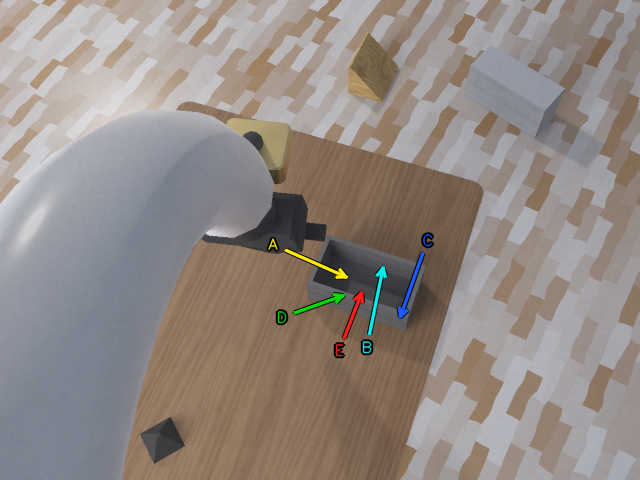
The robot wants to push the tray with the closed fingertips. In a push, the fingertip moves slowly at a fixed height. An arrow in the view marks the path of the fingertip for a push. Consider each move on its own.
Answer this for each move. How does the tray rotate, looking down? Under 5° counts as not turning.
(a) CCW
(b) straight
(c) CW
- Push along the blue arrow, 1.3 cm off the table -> c
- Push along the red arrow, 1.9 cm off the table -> b
